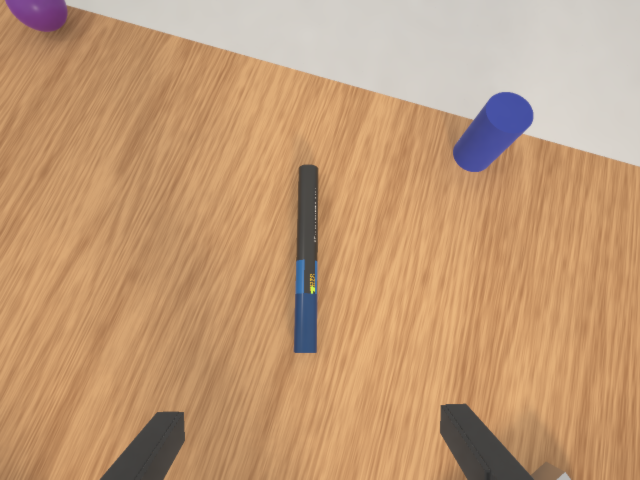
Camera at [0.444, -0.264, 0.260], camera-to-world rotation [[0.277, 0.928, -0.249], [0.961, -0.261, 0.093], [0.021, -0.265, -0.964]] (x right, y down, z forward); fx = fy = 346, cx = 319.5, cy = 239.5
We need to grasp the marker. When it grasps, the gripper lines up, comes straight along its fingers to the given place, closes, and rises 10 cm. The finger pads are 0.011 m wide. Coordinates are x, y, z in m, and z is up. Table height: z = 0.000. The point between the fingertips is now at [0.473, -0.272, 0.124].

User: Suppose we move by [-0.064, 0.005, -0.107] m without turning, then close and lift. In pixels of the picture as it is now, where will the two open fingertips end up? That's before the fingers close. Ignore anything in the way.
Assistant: [230, 288] and [359, 286]

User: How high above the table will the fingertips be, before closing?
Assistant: 0.017 m

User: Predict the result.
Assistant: It slips out as the fingers close.
